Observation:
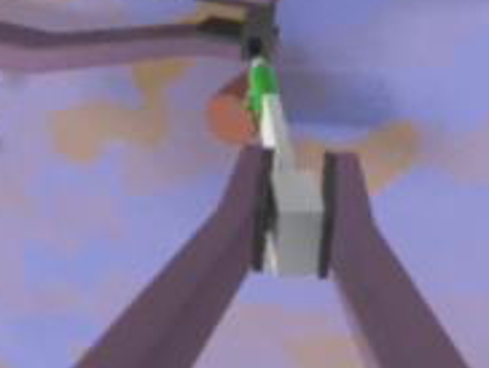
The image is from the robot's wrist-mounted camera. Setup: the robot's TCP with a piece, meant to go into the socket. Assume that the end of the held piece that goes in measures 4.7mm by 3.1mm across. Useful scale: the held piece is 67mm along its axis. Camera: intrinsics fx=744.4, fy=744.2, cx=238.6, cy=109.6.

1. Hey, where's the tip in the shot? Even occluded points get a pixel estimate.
(259, 66)

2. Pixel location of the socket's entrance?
(255, 45)

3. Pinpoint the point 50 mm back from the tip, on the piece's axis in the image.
(286, 186)

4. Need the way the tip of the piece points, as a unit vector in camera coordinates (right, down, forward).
[-0.08, -0.50, 0.86]

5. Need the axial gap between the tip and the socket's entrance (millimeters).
11.2 mm

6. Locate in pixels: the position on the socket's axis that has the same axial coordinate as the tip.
(250, 64)

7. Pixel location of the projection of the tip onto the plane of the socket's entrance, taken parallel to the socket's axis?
(263, 47)

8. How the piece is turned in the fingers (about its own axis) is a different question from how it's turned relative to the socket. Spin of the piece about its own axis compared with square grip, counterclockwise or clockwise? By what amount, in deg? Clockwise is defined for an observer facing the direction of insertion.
Hard to tell from this view: somewhere between 24 deg clockwise and 14 deg counterclockwise. A closer look or another angle would help.

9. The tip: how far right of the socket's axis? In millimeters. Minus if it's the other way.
+2.1

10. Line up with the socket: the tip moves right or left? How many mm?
Left, 2.1 mm

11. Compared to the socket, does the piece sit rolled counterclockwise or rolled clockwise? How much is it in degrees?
Hard to tell from this view: somewhere between 30 deg clockwise and 8 deg counterclockwise. A closer look or another angle would help.

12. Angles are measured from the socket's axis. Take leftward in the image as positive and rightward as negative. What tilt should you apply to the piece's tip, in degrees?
-11°

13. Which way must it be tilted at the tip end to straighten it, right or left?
right

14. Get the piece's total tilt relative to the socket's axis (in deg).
11 deg
